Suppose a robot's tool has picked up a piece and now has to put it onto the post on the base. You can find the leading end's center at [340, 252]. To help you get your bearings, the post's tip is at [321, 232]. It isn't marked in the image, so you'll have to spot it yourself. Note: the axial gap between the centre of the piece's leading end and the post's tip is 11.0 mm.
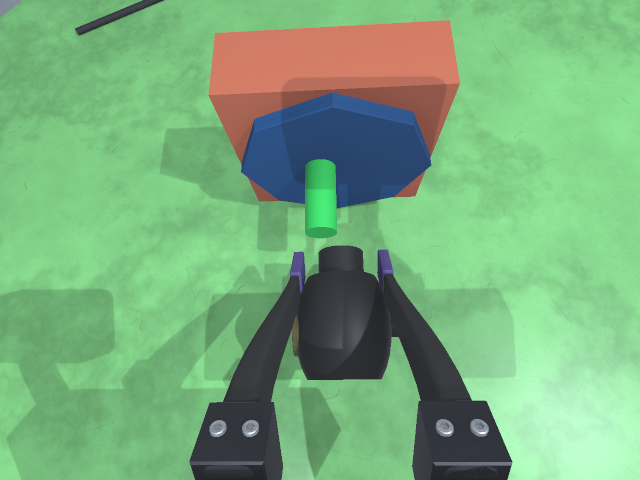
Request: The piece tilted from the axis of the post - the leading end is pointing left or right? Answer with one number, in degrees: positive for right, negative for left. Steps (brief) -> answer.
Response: Leading end at [340, 252]
50 mm back along its center line: [343, 361]
If it were straight, that would be at [343, 361]
The difference has a component of 0.0 px left
At about 2.29 px/mm, that's 0.0 / 2.29 = 0.0 mm
Its rear end leans asin(0.0 / 50) = 0° that way
Answer: 0
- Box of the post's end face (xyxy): [305, 226, 337, 238]
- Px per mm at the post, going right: 2.0
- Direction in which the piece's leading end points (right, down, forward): [-0.01, -0.94, 0.34]
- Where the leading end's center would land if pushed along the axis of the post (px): [340, 230]
